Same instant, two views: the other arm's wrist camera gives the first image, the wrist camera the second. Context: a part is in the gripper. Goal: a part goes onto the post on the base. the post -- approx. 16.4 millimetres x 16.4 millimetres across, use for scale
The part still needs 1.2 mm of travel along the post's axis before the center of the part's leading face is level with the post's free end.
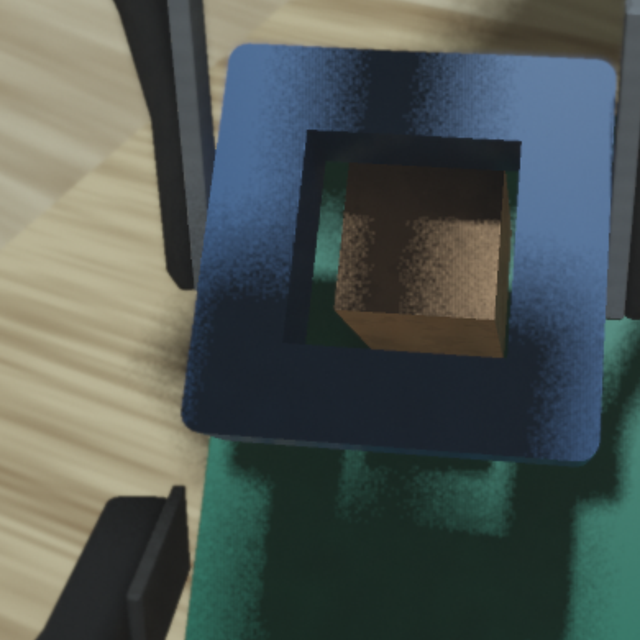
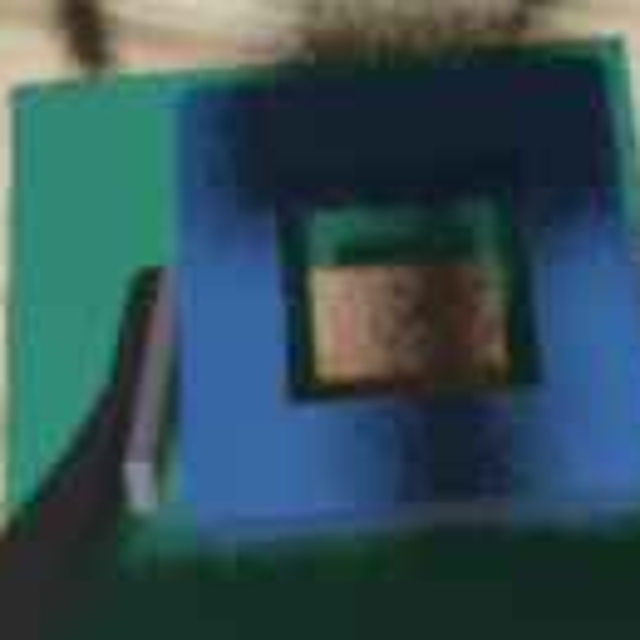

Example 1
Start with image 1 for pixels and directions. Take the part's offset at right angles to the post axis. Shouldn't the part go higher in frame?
Yes
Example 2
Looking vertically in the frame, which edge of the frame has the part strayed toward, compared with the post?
The bottom edge
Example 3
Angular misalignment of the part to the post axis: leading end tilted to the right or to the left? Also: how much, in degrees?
0°
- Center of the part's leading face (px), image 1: (415, 263)
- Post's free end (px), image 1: (420, 236)
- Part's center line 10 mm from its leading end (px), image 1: (404, 241)
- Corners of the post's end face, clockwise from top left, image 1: (349, 156), (504, 164), (494, 319), (333, 309)
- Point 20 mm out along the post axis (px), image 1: (397, 182)
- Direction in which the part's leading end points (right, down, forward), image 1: [0.07, 0.26, 0.96]
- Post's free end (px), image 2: (410, 351)
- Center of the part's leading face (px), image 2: (408, 313)
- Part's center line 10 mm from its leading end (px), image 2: (405, 276)
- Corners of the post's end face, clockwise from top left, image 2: (312, 272), (493, 257), (511, 435), (323, 450)
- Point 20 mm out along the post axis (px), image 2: (404, 277)
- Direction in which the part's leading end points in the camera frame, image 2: [0.03, 0.40, 0.91]
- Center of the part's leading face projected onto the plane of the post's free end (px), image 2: (408, 317)
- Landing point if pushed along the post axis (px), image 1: (416, 266)
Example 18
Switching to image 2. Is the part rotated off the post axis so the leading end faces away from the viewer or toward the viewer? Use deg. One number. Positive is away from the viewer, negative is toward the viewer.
0
